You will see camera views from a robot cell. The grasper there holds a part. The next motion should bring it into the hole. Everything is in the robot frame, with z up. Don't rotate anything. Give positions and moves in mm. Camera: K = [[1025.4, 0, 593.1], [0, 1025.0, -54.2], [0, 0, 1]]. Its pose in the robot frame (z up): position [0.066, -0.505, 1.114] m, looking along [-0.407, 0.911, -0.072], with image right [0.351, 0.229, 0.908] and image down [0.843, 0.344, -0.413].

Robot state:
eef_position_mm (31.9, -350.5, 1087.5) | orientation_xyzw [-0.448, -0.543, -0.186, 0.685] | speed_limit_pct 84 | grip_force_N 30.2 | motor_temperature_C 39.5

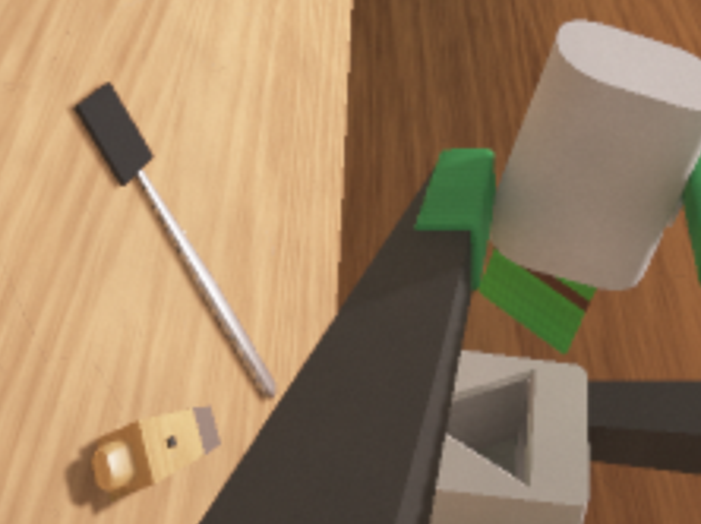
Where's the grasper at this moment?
(31.9, -350.5, 1087.5)
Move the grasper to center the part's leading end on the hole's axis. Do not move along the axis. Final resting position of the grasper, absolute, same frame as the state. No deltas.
(33.9, -356.0, 1083.7)
